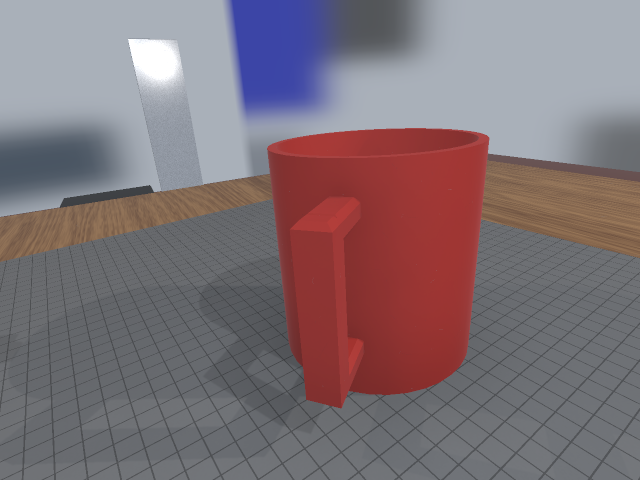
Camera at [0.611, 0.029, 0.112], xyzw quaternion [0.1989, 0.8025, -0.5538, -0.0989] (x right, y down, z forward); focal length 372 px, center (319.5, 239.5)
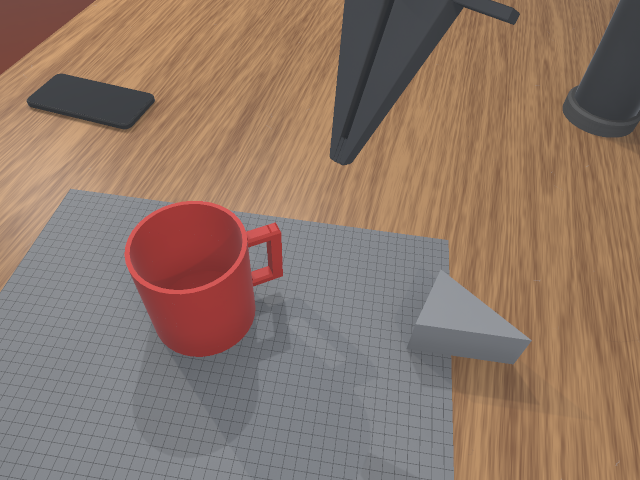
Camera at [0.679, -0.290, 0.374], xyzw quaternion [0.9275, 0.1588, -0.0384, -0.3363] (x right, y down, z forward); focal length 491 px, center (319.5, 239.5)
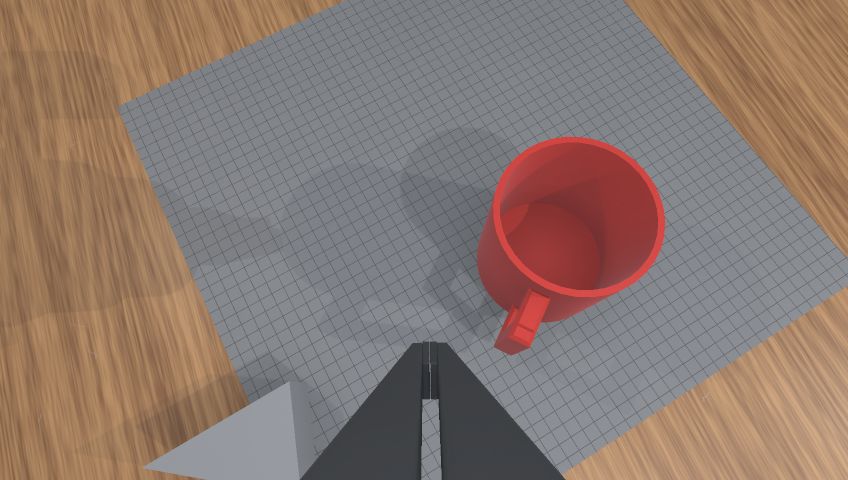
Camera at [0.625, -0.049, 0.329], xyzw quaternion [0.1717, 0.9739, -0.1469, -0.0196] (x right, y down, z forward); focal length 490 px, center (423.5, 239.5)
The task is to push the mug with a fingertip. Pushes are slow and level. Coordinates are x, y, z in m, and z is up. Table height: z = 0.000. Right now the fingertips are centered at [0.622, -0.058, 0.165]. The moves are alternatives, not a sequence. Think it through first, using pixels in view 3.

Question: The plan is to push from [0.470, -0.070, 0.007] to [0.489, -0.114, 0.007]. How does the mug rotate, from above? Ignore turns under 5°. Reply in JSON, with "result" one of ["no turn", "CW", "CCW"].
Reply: Center of mass: [549, 251]
Path: [637, 275] to [583, 227]
Looking along the push, its line passes 0.042 m right of the center of mass.
Pushing on the right turns it counterclockwise.
Answer: {"result": "CCW"}

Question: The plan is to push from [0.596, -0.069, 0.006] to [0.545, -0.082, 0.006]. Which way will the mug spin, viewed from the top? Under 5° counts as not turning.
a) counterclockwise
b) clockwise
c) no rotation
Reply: Center of mass: [549, 251]
Path: [462, 342] to [527, 298]
Looking along the push, its line passes 0.014 m right of the center of mass.
Pushing on the right turns it counterclockwise.
Answer: a
